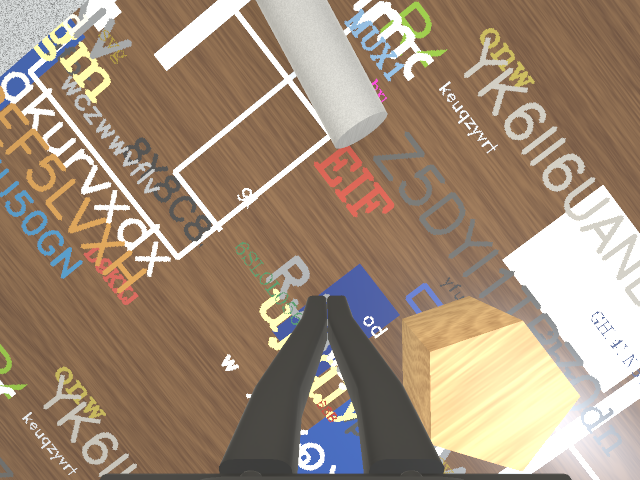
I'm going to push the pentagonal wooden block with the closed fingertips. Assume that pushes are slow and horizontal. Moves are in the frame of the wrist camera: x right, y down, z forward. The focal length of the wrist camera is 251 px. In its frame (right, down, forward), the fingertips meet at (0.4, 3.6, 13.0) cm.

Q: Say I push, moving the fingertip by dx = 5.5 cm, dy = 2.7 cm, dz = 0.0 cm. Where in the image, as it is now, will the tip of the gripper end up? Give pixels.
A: (432, 360)

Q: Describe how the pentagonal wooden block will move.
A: It slides along with almost no turn.

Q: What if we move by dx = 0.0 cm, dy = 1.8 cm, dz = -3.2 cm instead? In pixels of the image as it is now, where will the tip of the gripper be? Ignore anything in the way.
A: (329, 377)
